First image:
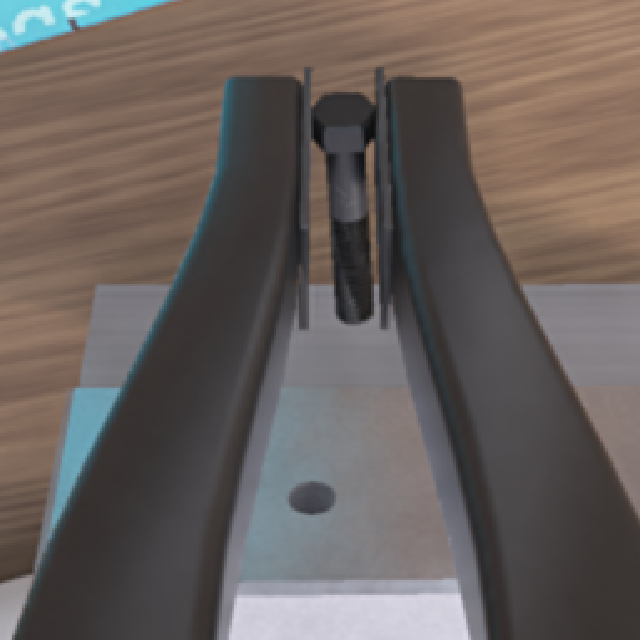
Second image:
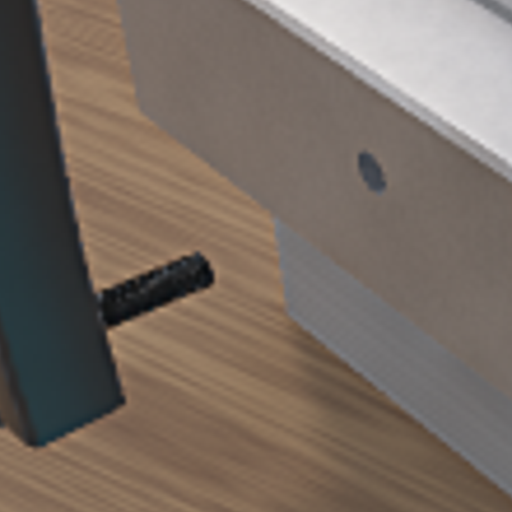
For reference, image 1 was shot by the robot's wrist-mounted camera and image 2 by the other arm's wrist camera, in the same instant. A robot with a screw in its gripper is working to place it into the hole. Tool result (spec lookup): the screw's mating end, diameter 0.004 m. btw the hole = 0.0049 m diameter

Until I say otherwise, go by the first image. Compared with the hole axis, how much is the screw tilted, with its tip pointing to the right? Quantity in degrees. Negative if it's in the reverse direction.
4
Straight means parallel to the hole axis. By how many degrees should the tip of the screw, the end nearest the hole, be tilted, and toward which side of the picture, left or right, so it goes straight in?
4° to the left
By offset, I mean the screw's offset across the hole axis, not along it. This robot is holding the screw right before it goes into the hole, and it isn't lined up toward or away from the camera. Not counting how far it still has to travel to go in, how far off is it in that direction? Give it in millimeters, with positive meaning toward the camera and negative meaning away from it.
-6 mm
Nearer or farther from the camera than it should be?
farther
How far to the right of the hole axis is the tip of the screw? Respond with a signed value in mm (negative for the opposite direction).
4
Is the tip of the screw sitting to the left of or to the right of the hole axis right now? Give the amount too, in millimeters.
right, 4 mm
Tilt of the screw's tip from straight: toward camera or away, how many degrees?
Away, 5°
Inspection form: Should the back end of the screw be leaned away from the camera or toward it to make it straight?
The back end should be leaned 5° away from the camera.
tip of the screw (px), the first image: (355, 312)
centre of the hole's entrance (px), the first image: (312, 497)
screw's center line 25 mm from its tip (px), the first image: (342, 111)
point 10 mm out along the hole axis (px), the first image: (312, 420)
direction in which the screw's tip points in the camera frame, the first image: [0.02, 0.86, 0.51]
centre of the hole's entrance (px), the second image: (371, 172)
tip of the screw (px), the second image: (204, 269)
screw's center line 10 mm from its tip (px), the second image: (120, 303)
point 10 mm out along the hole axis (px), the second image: (291, 207)
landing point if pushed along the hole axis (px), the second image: (354, 202)
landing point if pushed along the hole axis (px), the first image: (351, 457)
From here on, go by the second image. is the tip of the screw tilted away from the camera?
yes
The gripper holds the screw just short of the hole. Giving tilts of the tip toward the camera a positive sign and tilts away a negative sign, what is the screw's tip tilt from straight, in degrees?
-6°
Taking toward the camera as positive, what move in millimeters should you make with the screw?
7 mm
